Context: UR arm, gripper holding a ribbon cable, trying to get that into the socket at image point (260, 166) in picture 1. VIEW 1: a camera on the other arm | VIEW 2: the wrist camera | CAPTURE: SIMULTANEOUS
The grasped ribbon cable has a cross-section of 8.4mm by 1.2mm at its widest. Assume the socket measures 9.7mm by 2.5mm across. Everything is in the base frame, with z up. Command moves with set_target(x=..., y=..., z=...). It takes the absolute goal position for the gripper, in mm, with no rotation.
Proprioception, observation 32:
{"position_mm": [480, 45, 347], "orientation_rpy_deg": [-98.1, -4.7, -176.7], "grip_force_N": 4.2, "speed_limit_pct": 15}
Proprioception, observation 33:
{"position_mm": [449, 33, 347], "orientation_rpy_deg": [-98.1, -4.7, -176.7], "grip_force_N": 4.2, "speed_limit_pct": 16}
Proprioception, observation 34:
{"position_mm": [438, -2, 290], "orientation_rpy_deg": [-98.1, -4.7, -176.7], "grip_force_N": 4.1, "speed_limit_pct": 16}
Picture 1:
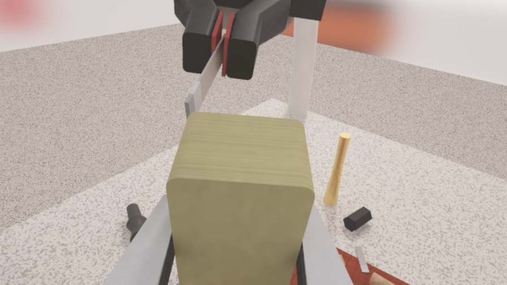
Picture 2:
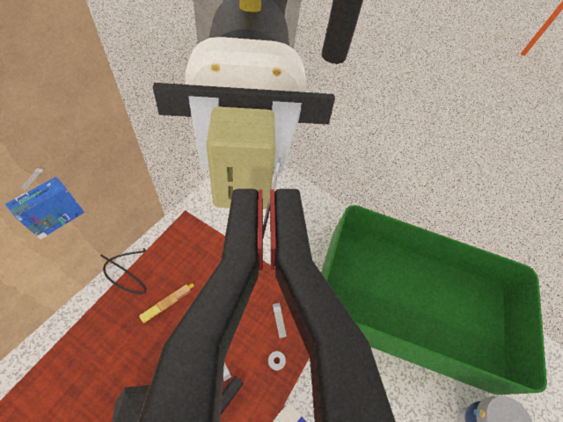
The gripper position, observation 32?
[480, 45, 347]
